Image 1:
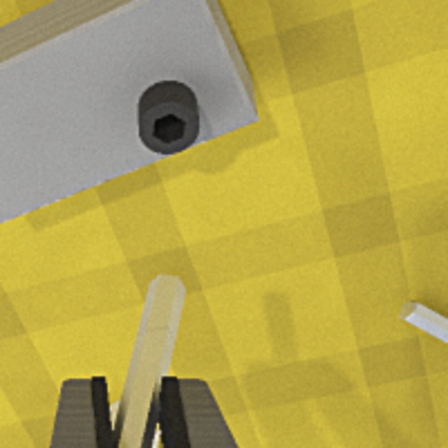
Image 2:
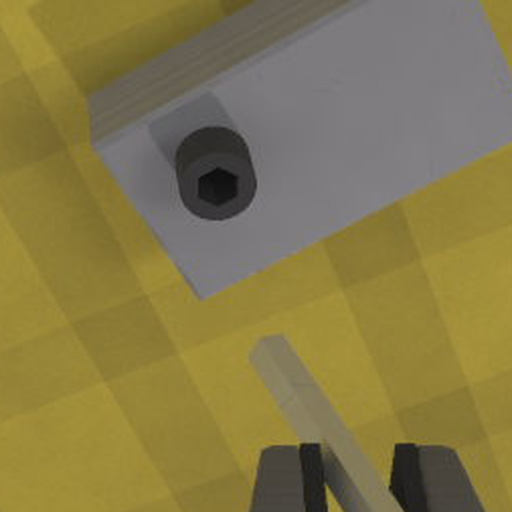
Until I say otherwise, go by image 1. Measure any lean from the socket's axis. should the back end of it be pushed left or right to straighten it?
right

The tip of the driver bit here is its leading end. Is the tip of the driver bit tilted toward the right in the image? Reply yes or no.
yes

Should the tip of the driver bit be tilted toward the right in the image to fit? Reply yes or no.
no

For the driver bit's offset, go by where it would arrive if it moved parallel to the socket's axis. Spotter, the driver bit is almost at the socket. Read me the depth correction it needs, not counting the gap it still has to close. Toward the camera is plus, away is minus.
+1.7 mm

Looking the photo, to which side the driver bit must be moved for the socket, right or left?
Right

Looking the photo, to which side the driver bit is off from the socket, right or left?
Left

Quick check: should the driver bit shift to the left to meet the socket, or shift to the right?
It should shift to the right.

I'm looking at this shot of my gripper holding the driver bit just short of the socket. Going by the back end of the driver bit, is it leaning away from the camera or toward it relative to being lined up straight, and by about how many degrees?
Away from the camera, 4°

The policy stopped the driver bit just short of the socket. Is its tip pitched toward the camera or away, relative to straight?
Its tip is pitched toward the camera.

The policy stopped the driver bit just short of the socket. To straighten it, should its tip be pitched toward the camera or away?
Its tip should be pitched away from the camera.
